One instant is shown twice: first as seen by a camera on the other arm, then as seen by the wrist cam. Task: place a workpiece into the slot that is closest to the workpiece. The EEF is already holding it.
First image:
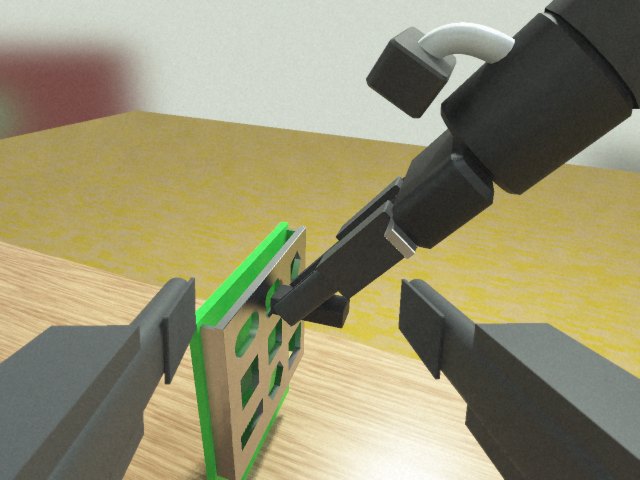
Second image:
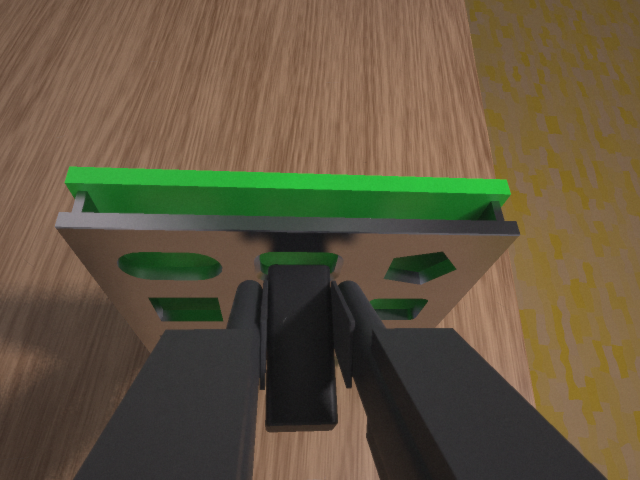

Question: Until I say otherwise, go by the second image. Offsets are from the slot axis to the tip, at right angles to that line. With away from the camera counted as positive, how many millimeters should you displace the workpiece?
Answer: -1.2 mm
